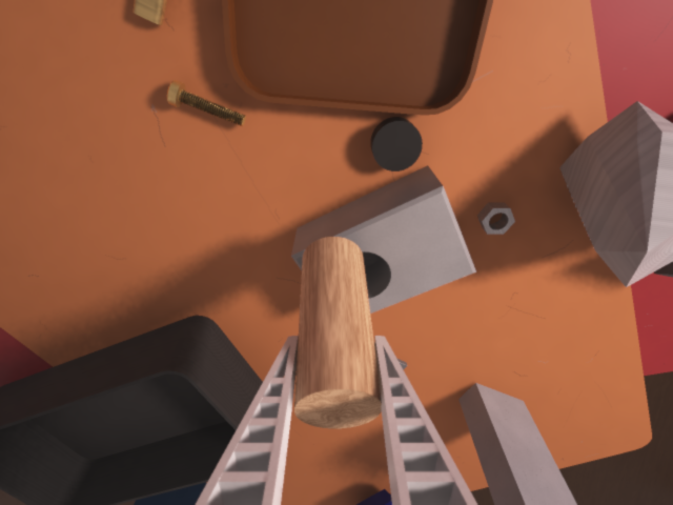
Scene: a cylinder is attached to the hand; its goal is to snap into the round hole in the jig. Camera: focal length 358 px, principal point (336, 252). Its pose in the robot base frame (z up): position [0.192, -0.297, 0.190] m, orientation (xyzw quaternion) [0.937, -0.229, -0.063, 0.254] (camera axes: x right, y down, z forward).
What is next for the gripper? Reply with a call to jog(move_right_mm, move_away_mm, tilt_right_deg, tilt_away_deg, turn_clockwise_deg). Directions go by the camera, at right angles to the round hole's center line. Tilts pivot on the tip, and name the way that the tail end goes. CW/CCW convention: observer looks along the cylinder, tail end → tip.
jog(14.7, 14.1, -1, -12, 0)
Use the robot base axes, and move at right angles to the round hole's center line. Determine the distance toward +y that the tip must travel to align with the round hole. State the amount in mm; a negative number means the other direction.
-18.9
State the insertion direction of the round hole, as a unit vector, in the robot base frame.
[0.00, 0.00, -1.00]
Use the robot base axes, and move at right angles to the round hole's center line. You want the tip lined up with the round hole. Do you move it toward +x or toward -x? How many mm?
7.6 mm +x
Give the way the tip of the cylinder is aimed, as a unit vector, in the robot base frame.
[0.06, 0.20, -0.98]
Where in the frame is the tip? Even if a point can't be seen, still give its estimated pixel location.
(332, 259)
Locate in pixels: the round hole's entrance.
(362, 276)
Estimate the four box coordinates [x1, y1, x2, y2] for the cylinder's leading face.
[302, 236, 362, 280]
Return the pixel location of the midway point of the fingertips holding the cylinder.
(336, 342)
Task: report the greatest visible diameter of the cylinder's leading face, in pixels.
60
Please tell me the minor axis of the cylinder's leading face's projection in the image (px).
44
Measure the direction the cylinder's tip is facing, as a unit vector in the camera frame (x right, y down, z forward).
[-0.03, -0.67, 0.74]
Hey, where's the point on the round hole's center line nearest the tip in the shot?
(363, 281)
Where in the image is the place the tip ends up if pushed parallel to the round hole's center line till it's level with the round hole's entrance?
(332, 254)
